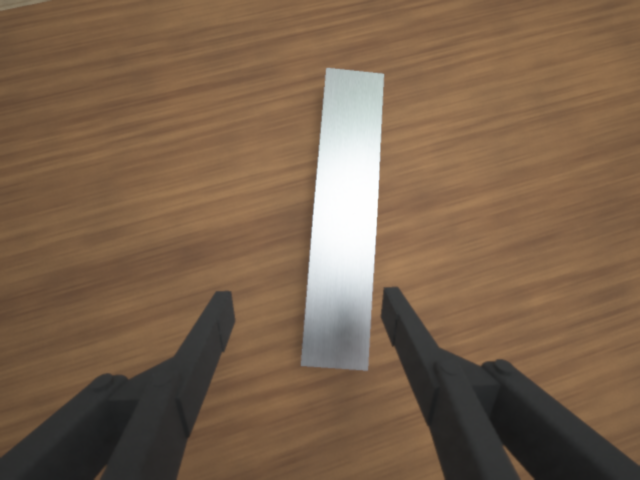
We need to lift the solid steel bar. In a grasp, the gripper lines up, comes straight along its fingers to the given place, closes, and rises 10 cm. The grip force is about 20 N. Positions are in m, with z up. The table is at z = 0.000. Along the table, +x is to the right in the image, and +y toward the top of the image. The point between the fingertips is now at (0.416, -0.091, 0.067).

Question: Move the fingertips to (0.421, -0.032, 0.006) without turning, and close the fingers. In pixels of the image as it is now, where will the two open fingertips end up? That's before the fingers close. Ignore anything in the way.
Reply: (268, 207) and (362, 206)

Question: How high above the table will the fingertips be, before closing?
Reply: 0.006 m

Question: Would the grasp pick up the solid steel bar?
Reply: No.
